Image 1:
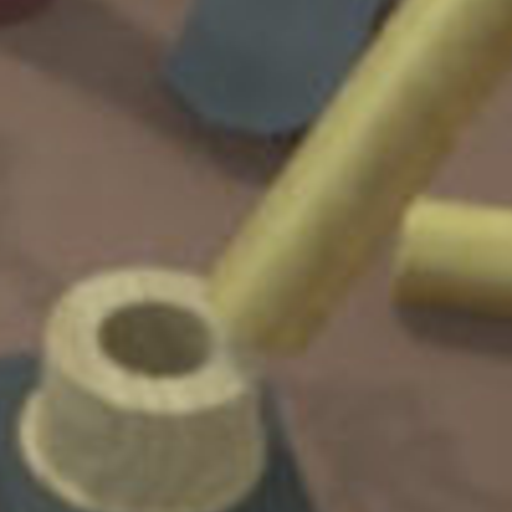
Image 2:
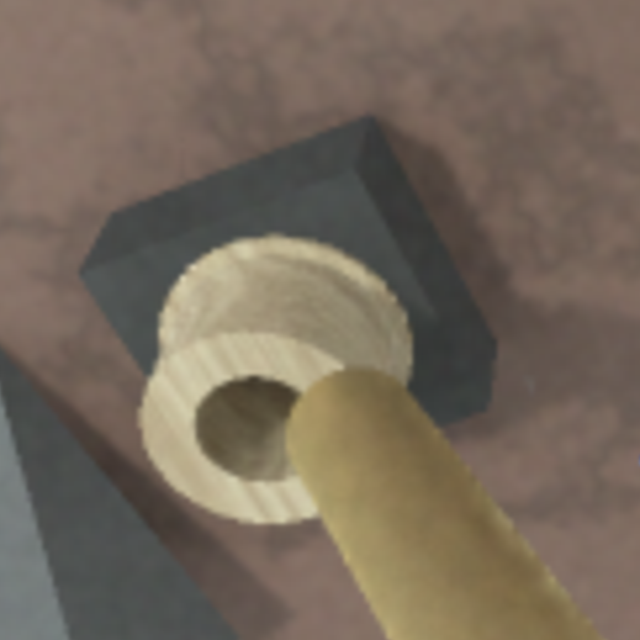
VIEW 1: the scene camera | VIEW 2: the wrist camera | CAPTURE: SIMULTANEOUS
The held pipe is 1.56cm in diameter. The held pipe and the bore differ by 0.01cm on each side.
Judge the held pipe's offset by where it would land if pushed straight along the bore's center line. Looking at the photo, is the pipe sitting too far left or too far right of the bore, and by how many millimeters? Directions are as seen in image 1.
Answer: Too far right, 12 mm
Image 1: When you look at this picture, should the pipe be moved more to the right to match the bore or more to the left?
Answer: left
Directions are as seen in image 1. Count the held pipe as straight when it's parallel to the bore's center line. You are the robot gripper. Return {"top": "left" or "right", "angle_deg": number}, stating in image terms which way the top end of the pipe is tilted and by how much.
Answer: {"top": "right", "angle_deg": 24.3}
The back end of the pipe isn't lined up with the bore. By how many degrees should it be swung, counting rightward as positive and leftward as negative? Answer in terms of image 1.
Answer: -24.3°
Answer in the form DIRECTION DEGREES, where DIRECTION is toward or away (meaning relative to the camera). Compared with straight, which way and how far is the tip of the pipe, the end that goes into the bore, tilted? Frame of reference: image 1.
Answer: toward 12.5
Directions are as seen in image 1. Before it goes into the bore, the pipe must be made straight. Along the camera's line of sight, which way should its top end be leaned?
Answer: Toward the camera
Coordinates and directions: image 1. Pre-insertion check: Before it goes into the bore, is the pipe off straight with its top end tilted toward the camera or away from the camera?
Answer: Its top end is tilted 12.5° away from the camera.
